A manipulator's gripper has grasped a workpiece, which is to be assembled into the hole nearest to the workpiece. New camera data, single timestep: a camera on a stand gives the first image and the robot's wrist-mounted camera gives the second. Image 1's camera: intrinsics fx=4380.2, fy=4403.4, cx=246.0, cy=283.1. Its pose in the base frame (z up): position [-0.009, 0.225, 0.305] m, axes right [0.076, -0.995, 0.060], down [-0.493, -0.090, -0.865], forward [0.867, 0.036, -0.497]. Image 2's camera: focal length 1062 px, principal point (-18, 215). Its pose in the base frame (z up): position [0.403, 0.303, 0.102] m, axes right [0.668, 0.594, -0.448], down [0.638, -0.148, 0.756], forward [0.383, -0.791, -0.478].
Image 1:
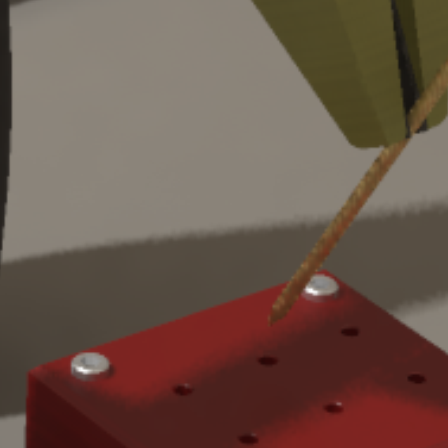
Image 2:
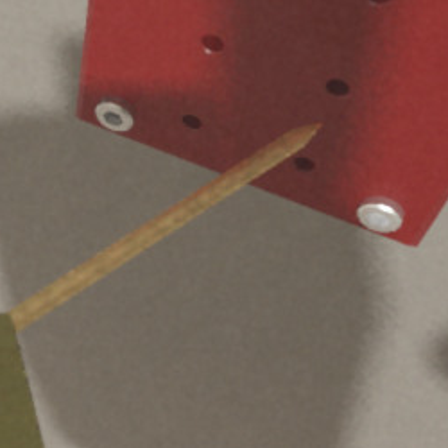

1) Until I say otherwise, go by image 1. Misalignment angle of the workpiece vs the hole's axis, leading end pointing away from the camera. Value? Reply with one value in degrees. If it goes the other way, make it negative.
21
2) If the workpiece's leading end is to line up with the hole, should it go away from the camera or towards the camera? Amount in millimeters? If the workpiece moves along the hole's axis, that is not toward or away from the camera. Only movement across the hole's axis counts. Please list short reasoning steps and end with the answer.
Image 1: leading end at (269, 325), hole at (267, 359)
Image 2: leading end at (320, 123), hole at (337, 89)
Let g be the gap along the axis, d the offset away from image 1's camera, and s the offset to the right in image 1
s ≈ -0.1 mm
In image 1 it looks 4.3 mm out along the axis: 0.86 g + 0.51 d = 4.3
In image 2 it looks -0.2 mm across the axis (right is positive): 0.76 d - 0.65 s = -0.2
Solving: g = 5.2 mm, d = -0.3 mm
So: Away, 0.3 mm
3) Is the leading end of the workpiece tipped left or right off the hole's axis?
Left
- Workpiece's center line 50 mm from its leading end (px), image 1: (438, 84)
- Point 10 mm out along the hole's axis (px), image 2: (307, 162)
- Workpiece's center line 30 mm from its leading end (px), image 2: (73, 282)
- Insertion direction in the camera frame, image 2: [0.45, -0.76, 0.48]
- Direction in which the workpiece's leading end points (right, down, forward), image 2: [0.83, -0.50, 0.26]
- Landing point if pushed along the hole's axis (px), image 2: (336, 86)
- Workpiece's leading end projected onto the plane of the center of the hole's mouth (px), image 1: (266, 361)
